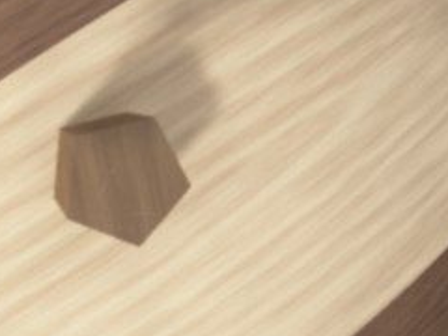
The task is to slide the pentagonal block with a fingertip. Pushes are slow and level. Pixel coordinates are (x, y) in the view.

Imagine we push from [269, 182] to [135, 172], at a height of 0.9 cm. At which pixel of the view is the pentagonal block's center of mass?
[114, 173]

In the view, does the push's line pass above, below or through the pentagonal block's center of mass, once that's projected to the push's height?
Through it

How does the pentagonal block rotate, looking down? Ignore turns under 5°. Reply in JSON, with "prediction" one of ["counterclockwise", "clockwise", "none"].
{"prediction": "none"}
